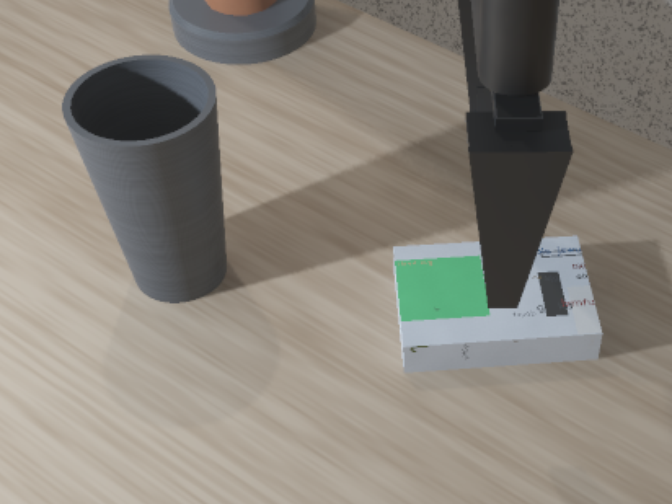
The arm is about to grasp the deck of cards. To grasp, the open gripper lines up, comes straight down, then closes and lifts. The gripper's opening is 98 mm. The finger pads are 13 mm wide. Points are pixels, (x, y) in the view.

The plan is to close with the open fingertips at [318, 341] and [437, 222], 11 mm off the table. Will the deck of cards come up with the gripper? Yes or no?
No
